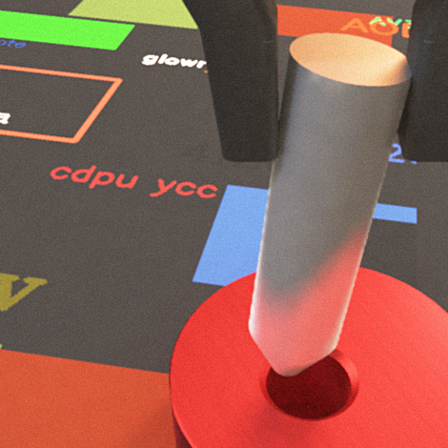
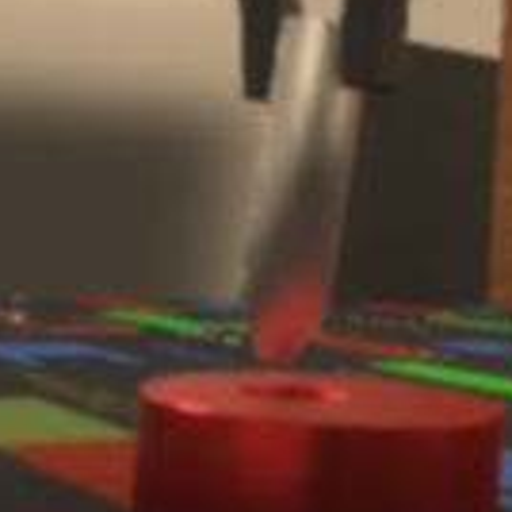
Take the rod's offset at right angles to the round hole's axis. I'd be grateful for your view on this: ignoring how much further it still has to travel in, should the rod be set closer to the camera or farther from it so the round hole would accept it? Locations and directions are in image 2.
closer

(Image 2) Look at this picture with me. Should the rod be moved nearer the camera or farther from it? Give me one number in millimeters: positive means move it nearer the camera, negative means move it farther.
+4 mm

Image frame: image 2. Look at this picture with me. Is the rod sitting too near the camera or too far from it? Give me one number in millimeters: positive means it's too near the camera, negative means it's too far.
-4 mm

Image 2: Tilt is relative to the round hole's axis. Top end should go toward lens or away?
away

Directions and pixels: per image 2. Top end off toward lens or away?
toward

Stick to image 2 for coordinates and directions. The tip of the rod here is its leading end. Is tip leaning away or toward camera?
away

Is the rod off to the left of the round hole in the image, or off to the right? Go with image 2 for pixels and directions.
It's off to the left.

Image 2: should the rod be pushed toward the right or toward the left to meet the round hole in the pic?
toward the right

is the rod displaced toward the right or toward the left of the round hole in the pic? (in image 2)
toward the left

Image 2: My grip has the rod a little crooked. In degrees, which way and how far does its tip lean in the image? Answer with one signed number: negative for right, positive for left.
6°

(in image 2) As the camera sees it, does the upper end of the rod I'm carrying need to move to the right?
No
